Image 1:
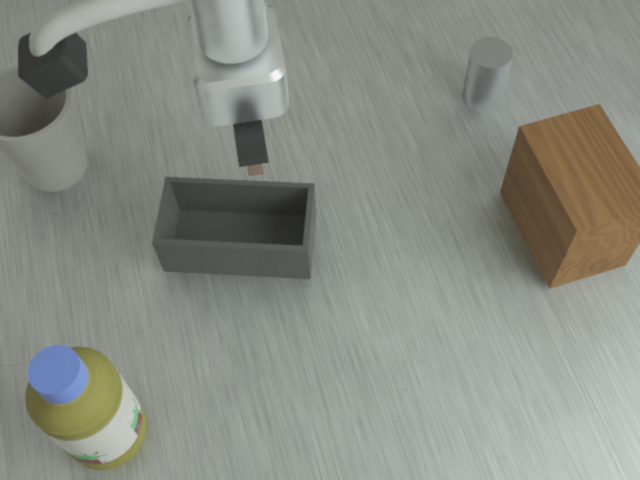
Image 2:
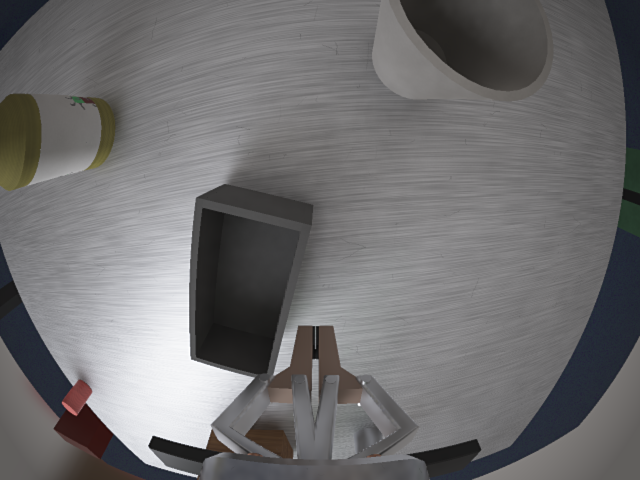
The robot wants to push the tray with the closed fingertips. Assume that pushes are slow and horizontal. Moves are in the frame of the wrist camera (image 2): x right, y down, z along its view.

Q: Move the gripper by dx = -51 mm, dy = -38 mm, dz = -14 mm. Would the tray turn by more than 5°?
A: Yes.

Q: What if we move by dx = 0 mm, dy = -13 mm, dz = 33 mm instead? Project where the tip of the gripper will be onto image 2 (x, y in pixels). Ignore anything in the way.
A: [316, 298]

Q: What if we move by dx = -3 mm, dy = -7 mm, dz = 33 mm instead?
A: [311, 307]
